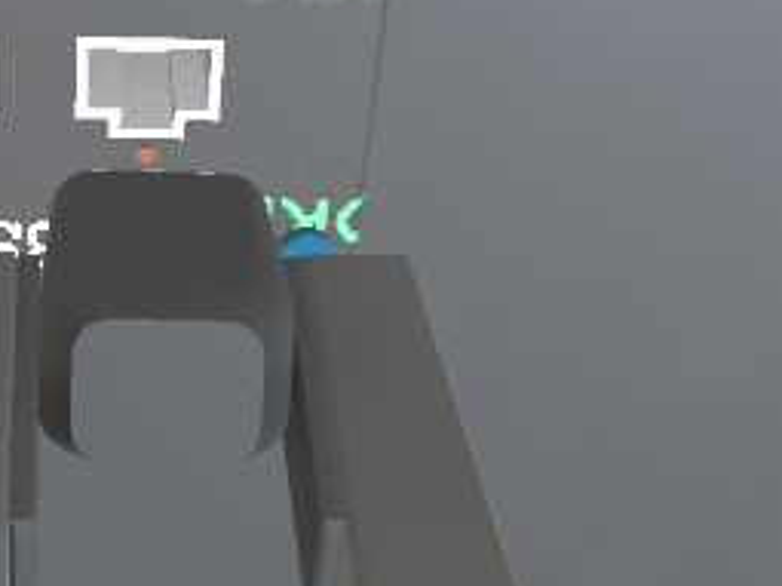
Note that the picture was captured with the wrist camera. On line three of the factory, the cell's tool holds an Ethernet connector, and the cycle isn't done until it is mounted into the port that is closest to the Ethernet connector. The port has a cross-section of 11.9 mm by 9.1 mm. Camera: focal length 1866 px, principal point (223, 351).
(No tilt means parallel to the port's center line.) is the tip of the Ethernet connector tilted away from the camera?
yes

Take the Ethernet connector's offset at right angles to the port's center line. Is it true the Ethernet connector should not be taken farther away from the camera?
Yes
